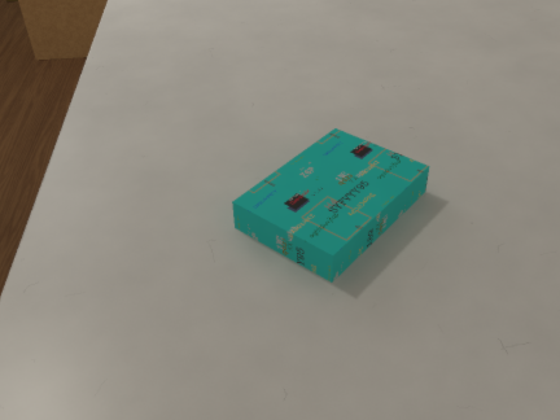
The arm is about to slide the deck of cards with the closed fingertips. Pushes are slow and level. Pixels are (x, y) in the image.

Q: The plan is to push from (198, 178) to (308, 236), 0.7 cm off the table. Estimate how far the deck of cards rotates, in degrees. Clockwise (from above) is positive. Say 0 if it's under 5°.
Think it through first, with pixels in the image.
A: In the image, it goes mostly right.
The center of mass is at (333, 196).
The push's line passes below the center of mass.
Pushing right, below the center of mass, turns it counterclockwise.
Answer: -43
